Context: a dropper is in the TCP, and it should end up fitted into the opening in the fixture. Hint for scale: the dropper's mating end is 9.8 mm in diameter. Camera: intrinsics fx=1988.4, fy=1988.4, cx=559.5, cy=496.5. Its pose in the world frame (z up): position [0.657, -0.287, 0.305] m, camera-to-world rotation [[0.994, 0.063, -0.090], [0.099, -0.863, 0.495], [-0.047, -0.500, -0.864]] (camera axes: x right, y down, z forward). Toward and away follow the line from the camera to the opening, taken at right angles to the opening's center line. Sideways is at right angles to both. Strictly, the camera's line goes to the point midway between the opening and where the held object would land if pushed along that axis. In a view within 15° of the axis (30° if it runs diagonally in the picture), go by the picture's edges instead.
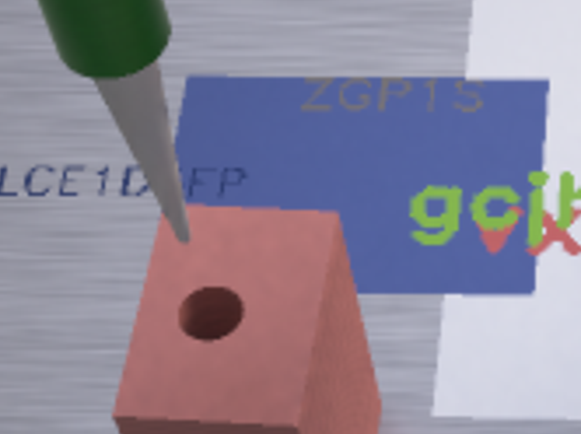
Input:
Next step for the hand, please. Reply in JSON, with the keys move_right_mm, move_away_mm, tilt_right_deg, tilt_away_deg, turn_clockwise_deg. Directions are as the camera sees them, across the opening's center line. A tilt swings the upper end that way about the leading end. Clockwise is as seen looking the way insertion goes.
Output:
{"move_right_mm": 0.1, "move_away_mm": -0.1, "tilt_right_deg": 0, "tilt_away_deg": 0, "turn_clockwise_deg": 0}

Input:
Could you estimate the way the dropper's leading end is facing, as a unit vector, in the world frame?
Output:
[0.01, 0.00, -1.00]

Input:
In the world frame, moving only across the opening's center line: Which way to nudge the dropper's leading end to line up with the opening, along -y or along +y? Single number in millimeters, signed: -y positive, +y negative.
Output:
0.1

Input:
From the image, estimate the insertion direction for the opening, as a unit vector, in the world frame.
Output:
[0.00, 0.00, -1.00]

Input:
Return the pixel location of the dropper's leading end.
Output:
(184, 238)

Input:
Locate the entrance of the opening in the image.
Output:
(210, 313)

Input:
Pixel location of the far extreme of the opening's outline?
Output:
(202, 288)

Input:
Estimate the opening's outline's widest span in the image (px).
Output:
67 px

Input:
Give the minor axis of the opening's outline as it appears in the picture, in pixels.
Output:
53 px

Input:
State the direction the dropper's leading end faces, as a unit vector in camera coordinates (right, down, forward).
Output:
[0.05, 0.50, 0.86]

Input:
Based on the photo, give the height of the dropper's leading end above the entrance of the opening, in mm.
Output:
18.6 mm

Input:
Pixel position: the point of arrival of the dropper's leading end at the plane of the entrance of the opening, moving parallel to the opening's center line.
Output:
(210, 312)

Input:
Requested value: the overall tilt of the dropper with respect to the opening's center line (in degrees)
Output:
0 degrees

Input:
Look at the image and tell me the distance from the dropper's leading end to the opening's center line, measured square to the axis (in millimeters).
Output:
0.2 mm
